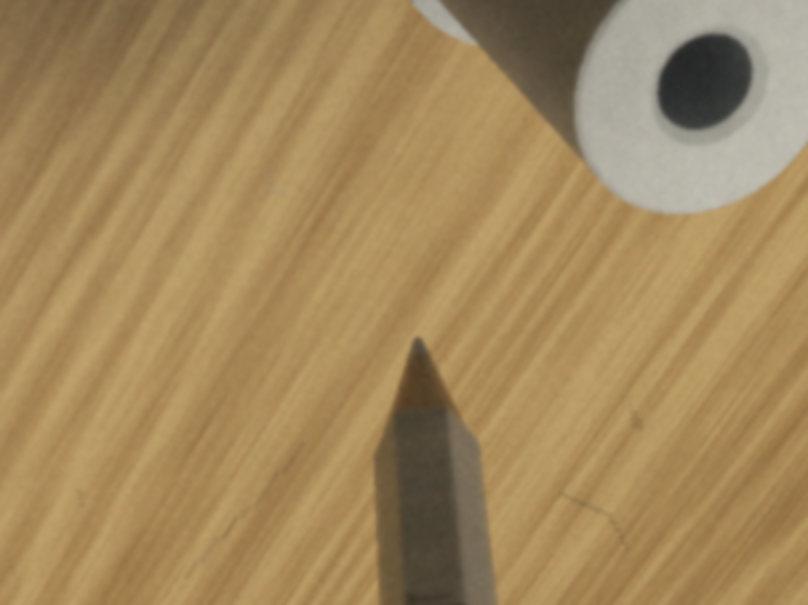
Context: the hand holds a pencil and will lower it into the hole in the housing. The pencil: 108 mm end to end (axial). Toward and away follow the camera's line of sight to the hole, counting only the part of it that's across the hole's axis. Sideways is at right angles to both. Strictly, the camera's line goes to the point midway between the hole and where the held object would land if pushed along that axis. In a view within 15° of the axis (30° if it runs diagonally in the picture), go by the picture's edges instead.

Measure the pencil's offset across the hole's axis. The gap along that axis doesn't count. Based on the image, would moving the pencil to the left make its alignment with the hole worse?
Yes

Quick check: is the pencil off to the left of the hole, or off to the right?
It's off to the left.
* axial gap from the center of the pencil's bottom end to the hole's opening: 5 mm
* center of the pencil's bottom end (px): (417, 341)
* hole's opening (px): (709, 86)
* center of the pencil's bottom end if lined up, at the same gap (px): (735, 110)
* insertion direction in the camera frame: [-0.27, -0.53, 0.80]

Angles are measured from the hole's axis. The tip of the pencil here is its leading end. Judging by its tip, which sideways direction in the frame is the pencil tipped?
Right

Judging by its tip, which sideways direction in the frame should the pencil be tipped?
Left
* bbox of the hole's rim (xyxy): [661, 37, 757, 134]
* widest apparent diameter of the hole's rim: 108 px
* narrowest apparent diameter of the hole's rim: 86 px
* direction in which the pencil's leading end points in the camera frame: [0.00, -0.56, 0.83]
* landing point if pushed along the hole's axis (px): (399, 312)
